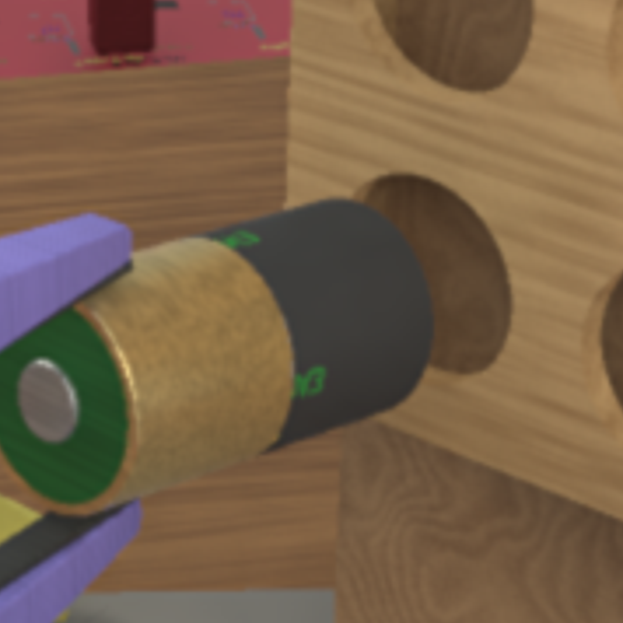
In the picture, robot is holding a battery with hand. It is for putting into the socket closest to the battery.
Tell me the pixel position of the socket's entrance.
(420, 280)

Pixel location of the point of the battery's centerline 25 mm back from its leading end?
(234, 343)

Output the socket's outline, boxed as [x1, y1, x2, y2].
[333, 173, 512, 385]

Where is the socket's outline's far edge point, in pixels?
(350, 318)

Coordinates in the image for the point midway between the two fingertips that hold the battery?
(121, 373)

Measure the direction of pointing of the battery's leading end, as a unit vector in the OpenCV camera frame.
[0.73, -0.29, 0.62]

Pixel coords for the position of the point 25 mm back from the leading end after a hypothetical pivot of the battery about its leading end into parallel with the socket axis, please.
(243, 364)

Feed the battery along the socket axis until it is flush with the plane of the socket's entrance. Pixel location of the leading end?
(444, 257)

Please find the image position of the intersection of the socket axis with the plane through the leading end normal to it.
(328, 330)

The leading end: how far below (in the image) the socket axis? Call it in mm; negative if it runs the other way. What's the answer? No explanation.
-1.5

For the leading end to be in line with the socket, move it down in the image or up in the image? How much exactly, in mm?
1.5 mm down

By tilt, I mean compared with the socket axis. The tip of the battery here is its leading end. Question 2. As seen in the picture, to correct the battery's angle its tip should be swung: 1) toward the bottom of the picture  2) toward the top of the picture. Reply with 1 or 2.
2

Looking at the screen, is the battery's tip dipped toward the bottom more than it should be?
Yes

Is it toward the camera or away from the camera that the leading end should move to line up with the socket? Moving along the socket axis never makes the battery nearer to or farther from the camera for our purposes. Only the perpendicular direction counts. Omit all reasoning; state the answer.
away

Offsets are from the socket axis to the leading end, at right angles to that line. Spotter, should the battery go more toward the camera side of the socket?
No
